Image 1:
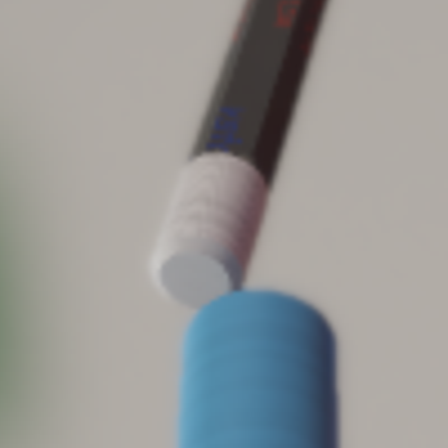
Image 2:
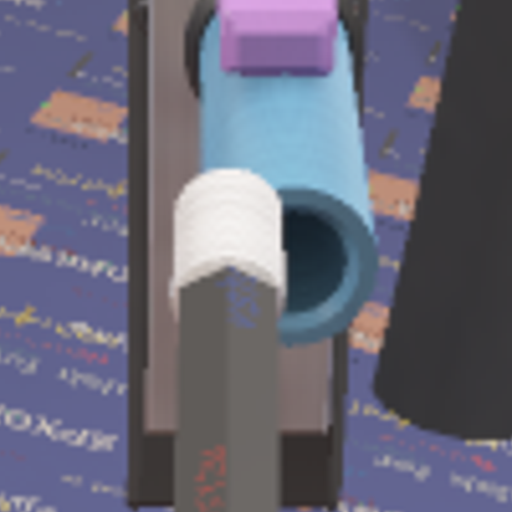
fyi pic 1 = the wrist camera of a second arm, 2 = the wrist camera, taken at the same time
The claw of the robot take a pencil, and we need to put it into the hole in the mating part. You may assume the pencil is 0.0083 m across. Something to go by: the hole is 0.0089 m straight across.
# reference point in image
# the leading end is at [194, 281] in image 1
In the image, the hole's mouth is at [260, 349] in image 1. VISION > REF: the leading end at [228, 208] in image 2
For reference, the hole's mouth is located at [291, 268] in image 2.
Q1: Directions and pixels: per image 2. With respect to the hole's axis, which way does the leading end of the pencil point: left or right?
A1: Right
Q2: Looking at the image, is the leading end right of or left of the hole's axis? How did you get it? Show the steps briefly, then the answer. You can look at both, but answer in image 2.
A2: Leading end at [228, 208], hole at [291, 268]
Gap along the axis ≈ 2.3 mm
Pushed straight in, it lands at [228, 196]
Its miss has a component of 59.0 px left
Scale that way ≈ 12.75 px/mm
Offset = 59.0 / 12.75 = 4.6 mm
Answer: Left
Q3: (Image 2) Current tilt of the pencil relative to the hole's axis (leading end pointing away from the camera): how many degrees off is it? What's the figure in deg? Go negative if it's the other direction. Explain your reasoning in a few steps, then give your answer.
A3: Leading end at [228, 208]
30 mm back along its center line: [226, 453]
If it were straight, that would be at [236, 388]
The difference has a component of 67.3 px away from the camera
At about 12.9 px/mm, that's 67.3 / 12.9 = 5.2 mm
Its tail end leans asin(5.2 / 30) = 10° that way, so its leading end points toward the camera
Answer: -10
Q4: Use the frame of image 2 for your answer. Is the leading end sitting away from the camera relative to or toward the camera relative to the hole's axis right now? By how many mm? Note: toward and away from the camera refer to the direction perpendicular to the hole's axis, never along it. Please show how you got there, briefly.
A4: Image 2: leading end at [228, 208], hole at [291, 268]
Image 1: leading end at [194, 281], hole at [260, 349]
Let g be the gap along the axis, d the offset away from image 2's camera, and s the offset to the right in image 2
s ≈ -4.6 mm
In image 2 it looks -5.0 mm out along the axis: 0.42 g + 0.91 d + 0.02 s = -5.0
In image 1 it looks 5.6 mm out along the axis: 0.67 g - 0.11 d - 0.74 s = 5.6
Solving: g = 2.2 mm, d = -6.4 mm
Answer: Toward, 6.4 mm
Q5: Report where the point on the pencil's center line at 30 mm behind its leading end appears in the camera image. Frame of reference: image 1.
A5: [261, 80]
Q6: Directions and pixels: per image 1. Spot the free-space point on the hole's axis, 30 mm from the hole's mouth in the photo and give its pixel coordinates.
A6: [264, 142]
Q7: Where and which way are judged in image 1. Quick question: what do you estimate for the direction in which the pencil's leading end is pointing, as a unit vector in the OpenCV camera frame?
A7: [-0.17, 0.78, -0.61]
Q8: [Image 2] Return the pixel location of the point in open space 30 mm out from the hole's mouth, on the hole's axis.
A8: [306, 451]
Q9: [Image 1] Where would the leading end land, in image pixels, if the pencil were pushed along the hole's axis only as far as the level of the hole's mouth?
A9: [193, 298]
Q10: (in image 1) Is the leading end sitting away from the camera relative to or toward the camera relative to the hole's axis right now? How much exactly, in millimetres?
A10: Toward, 5.4 mm
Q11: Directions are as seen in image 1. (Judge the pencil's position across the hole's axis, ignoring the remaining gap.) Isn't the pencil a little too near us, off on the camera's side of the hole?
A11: Yes
